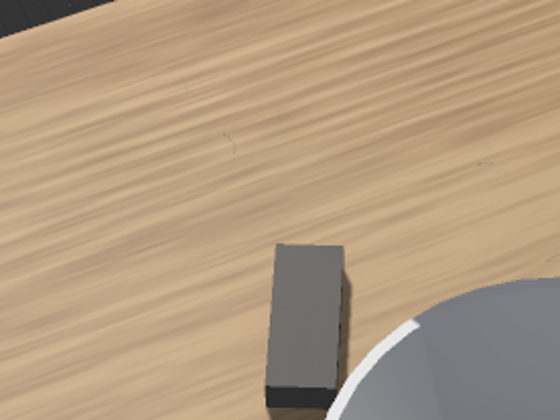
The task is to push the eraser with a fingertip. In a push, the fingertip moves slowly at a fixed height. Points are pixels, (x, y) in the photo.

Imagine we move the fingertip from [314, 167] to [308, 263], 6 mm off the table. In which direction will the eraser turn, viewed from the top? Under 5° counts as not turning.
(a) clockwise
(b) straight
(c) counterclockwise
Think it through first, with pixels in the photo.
In the photo, it goes mostly down.
The center of mass is at [305, 325].
The push's line passes through the center of mass.
Pushing down, through the center of mass, slides it with almost no turn.
Answer: b
